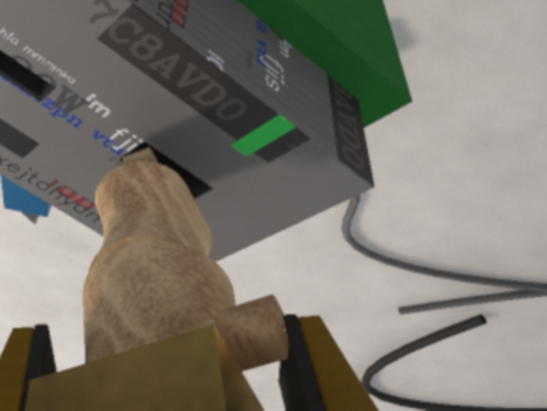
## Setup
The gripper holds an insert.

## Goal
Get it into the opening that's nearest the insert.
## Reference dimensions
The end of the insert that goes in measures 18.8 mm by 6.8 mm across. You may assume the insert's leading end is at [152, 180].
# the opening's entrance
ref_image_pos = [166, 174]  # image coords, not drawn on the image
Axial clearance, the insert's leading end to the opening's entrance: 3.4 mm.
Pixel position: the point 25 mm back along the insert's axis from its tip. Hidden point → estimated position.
[156, 262]

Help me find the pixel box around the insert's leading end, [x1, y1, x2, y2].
[124, 147, 180, 211]

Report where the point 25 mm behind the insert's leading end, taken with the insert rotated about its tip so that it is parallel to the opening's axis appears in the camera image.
[134, 278]

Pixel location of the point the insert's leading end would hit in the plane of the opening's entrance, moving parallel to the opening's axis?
[154, 169]

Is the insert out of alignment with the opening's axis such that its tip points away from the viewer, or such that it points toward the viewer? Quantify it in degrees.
14 degrees away

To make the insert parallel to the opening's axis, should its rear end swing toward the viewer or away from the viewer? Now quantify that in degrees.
14 degrees away

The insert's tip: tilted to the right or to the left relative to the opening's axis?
Left

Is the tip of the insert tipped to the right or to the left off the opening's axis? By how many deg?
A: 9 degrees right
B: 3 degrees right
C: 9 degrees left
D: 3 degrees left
C

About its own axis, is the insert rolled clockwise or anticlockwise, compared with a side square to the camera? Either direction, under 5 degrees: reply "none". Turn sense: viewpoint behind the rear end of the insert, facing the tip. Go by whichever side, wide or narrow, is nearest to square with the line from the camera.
Anticlockwise

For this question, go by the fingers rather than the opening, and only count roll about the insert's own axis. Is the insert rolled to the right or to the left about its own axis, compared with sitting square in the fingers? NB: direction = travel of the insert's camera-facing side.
Left

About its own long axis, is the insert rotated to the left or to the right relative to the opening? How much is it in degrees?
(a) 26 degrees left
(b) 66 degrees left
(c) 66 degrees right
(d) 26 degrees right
d

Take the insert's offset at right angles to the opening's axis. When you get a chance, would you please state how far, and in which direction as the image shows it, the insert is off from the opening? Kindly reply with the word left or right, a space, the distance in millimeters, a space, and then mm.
left 2.9 mm

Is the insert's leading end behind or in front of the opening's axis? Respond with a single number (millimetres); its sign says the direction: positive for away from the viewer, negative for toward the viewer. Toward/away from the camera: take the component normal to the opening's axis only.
-1.0
